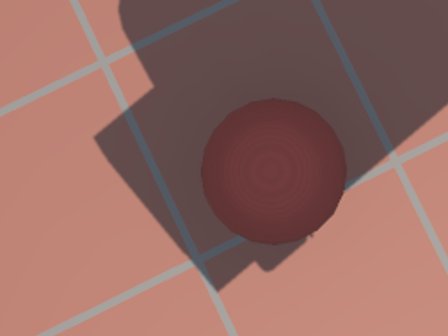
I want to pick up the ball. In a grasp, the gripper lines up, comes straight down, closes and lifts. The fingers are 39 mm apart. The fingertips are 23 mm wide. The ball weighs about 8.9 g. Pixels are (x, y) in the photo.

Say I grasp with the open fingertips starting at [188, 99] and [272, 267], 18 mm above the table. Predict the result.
It's held firmly, and lifts cleanly.
